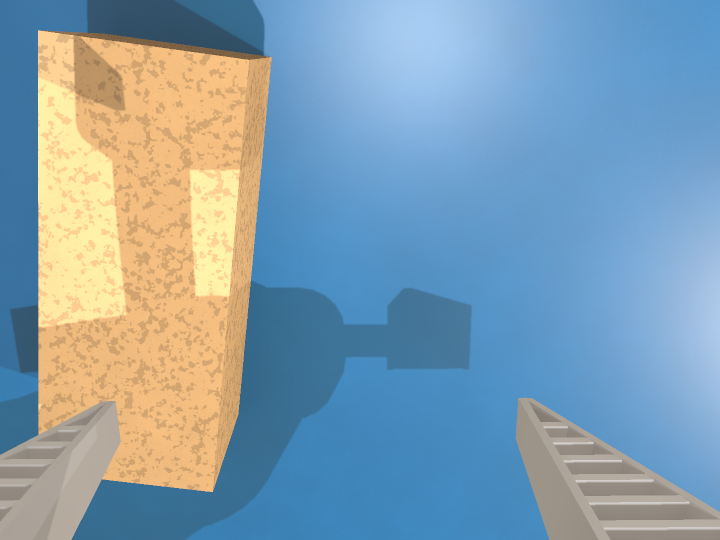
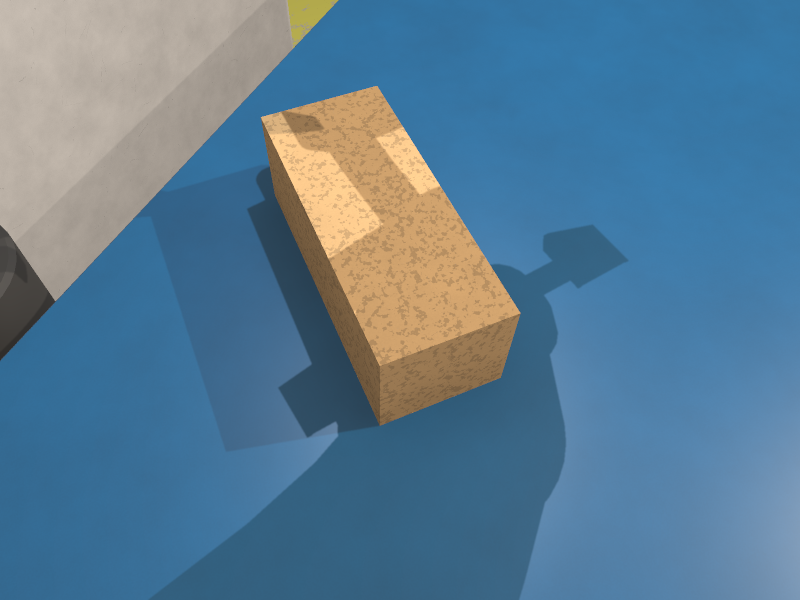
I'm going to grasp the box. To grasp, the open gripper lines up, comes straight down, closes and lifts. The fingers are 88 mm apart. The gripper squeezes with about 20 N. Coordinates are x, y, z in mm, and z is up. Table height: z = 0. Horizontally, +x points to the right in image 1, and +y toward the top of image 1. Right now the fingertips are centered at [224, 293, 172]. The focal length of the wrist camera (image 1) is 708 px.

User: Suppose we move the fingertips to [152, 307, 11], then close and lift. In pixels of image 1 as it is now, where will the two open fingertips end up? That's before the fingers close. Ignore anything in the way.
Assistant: [70, 204] and [274, 202]

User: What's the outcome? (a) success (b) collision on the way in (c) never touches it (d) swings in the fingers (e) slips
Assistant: a

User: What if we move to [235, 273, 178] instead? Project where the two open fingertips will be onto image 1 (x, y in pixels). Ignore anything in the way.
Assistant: [168, 514] and [565, 511]

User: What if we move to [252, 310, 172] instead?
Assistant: [241, 351] and [653, 348]

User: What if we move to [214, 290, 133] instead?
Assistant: [130, 359] and [450, 356]
